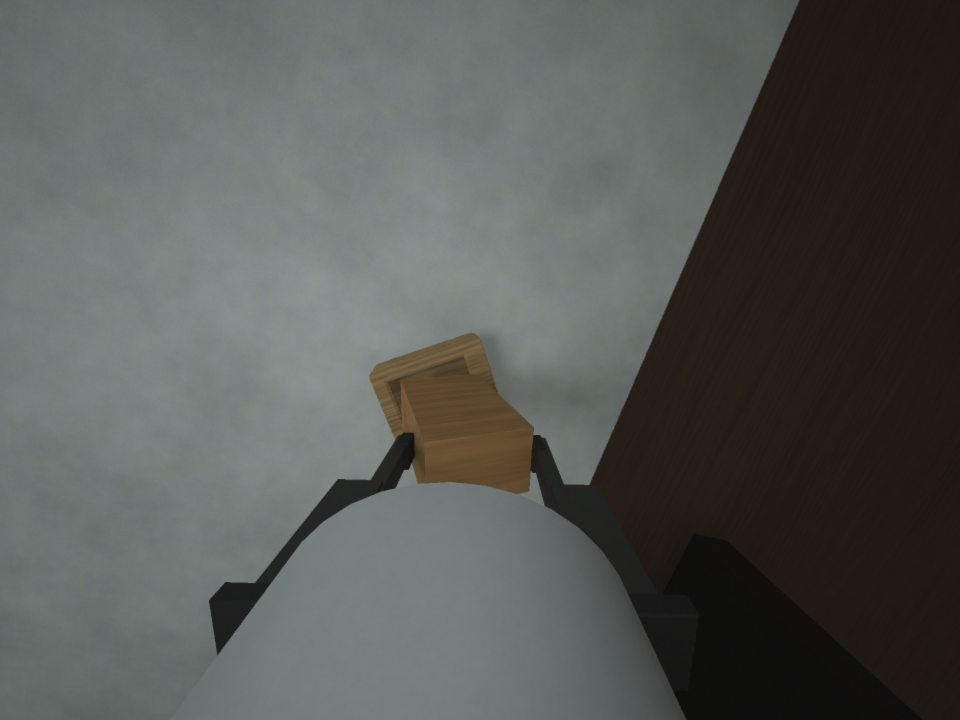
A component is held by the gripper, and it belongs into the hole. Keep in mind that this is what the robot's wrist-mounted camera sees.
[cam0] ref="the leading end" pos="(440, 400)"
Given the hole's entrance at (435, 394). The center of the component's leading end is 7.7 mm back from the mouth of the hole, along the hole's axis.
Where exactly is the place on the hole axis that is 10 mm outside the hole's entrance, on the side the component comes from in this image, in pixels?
(435, 399)
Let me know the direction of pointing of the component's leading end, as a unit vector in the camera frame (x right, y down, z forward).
[-0.33, -0.26, 0.91]
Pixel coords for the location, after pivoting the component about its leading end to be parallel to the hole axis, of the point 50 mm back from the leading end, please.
(441, 432)
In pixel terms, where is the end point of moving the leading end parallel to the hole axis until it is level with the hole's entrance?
(439, 397)
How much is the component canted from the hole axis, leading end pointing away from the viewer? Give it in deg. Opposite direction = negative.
-2
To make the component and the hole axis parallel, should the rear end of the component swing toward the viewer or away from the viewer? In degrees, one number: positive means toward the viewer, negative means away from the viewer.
+2
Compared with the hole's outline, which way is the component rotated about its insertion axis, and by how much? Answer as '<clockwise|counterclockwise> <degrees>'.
clockwise 19
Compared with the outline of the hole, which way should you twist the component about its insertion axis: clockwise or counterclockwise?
Twist it counterclockwise.
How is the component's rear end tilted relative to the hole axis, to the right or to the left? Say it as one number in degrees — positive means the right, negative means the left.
+12
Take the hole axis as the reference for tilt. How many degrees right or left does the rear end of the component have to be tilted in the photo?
12° left.
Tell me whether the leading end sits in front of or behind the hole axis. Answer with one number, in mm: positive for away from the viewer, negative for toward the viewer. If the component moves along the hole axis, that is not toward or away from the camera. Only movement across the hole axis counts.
+2.2
